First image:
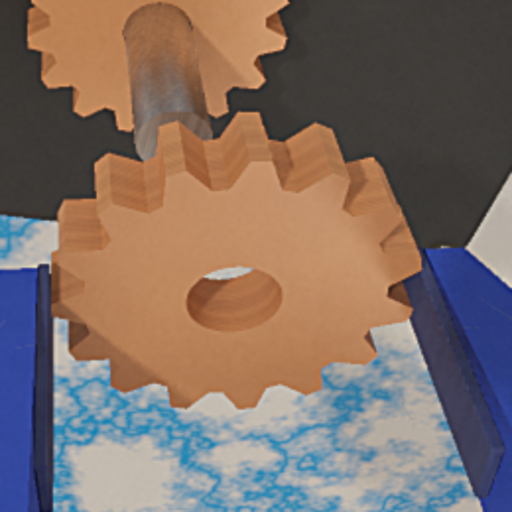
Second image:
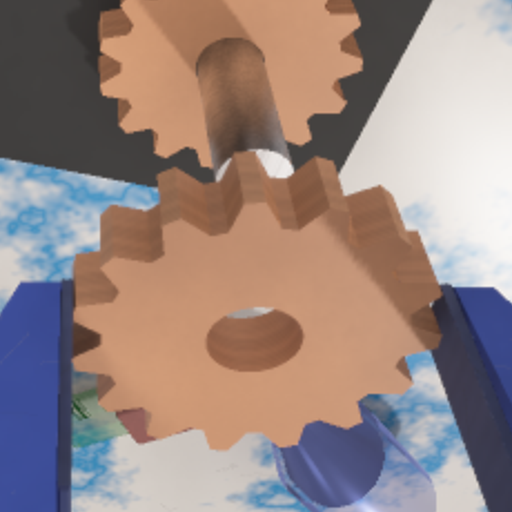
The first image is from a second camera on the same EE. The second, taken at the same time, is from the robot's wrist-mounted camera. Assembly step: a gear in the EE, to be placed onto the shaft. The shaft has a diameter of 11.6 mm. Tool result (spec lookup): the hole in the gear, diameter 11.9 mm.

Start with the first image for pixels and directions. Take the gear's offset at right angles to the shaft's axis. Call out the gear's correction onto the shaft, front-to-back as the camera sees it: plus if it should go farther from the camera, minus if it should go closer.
-1.0 mm

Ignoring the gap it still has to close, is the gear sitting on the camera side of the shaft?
No

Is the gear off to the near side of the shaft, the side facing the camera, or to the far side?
far

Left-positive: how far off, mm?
-4.3 mm
